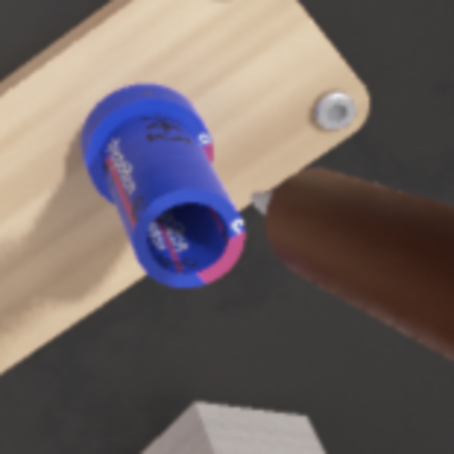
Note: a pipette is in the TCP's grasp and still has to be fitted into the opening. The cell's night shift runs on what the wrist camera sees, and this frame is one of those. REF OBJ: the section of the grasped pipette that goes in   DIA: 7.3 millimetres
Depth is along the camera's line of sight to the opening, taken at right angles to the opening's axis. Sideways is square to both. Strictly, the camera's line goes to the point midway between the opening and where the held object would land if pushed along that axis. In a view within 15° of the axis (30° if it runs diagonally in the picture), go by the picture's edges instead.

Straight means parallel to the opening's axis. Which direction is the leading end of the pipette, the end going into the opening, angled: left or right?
left
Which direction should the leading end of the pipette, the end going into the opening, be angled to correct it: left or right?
right
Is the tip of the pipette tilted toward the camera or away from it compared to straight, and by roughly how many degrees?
Away from the camera, 22°
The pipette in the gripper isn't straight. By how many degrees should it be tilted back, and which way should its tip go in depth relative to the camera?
22°, tip toward the camera
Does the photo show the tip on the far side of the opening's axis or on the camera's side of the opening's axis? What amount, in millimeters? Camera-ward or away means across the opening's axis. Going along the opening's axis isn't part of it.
7.0 mm to the camera's side
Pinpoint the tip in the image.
(256, 198)
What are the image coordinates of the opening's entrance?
(188, 238)
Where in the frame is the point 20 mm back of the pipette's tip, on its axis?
(317, 223)
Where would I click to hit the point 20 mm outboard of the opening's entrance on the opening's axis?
(235, 339)
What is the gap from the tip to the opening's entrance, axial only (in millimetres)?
8.2
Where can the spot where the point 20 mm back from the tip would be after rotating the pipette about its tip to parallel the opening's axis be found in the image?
(318, 301)
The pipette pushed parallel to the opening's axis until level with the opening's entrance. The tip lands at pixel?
(236, 163)
